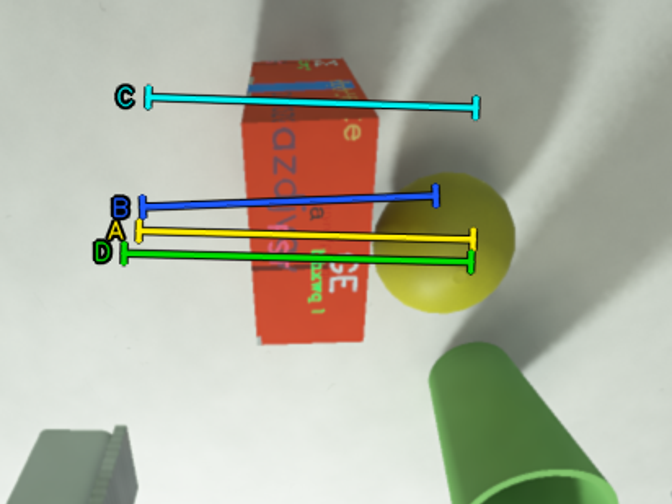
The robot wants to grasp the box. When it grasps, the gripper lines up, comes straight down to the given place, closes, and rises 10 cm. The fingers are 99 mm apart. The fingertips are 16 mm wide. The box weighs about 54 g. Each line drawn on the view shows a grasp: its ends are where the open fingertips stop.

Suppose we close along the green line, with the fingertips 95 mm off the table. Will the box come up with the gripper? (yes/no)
no
